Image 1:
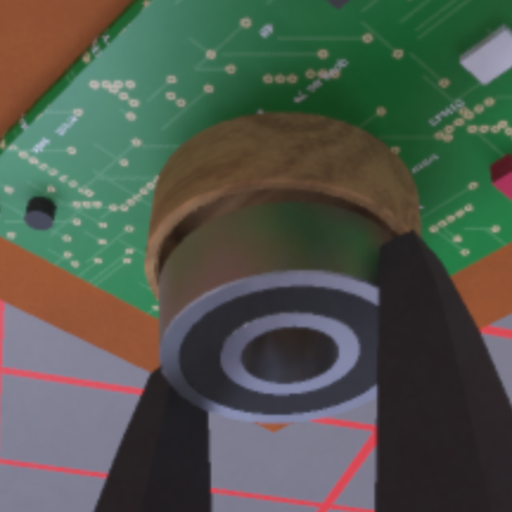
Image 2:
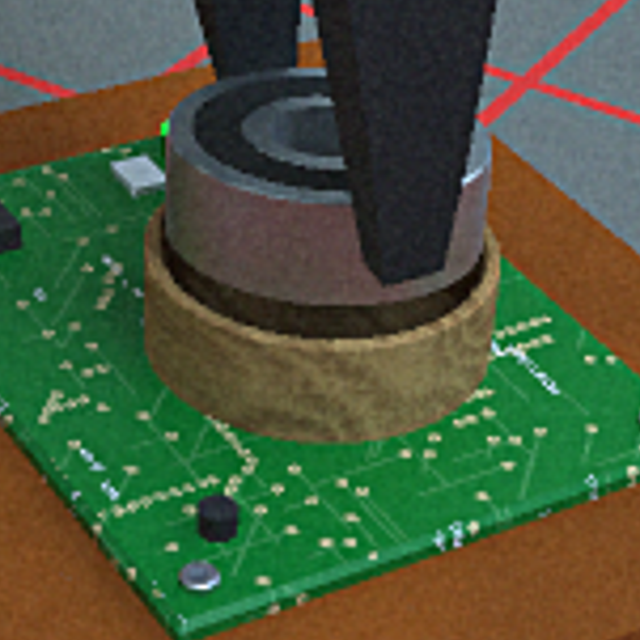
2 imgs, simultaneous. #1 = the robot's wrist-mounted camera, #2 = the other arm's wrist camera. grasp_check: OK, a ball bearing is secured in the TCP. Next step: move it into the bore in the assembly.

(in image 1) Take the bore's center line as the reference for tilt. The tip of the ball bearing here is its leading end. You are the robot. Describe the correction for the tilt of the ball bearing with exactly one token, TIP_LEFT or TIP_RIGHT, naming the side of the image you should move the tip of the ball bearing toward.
TIP_RIGHT
